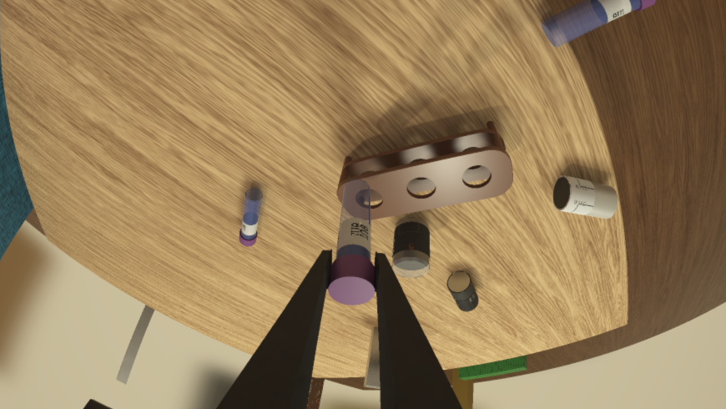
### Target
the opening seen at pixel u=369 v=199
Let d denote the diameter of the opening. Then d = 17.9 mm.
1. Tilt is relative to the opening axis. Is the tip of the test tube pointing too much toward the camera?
No

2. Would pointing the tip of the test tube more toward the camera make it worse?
No

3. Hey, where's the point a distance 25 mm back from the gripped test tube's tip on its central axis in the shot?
x=355, y=216

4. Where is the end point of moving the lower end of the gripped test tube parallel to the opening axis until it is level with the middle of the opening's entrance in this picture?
x=359, y=176

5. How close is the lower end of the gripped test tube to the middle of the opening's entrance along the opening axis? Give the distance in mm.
11 mm

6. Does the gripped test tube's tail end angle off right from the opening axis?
yes

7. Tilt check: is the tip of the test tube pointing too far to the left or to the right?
left

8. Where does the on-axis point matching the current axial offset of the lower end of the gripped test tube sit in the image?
x=367, y=212

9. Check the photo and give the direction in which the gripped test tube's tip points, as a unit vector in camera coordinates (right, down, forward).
[0.06, -0.63, 0.77]

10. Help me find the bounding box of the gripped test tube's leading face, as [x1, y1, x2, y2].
[345, 179, 369, 199]

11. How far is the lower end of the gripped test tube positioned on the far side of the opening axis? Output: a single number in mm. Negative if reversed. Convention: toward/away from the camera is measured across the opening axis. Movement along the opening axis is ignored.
-18

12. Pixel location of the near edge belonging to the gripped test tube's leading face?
x=358, y=179

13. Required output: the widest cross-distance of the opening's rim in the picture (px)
28

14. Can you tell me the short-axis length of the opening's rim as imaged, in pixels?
19

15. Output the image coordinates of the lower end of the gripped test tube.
x=357, y=189

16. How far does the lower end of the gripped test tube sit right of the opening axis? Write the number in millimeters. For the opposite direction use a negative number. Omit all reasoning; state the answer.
-8

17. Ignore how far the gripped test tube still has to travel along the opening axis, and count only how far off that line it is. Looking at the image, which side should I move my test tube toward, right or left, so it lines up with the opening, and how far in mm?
Right, 8 mm
